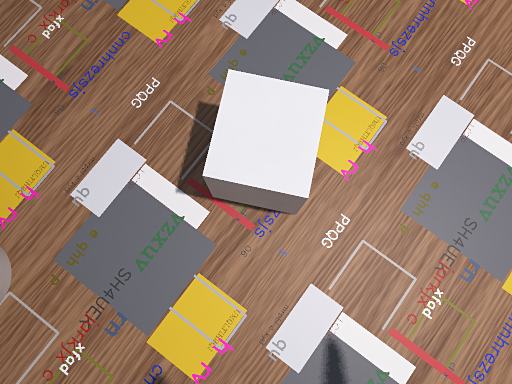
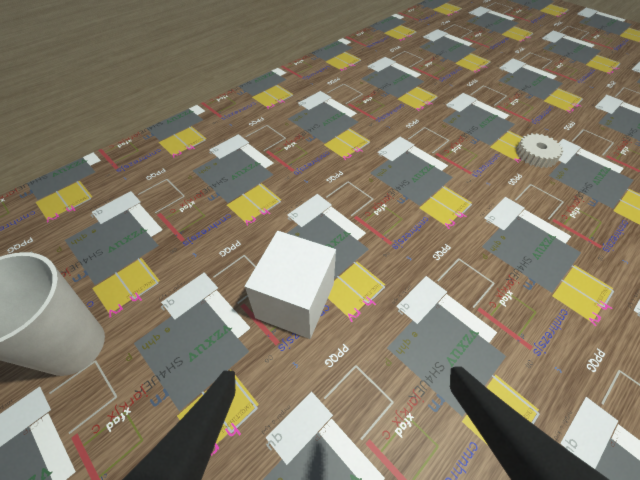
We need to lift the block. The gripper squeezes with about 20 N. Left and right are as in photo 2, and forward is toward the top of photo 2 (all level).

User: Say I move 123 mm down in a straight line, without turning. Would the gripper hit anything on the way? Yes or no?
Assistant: No
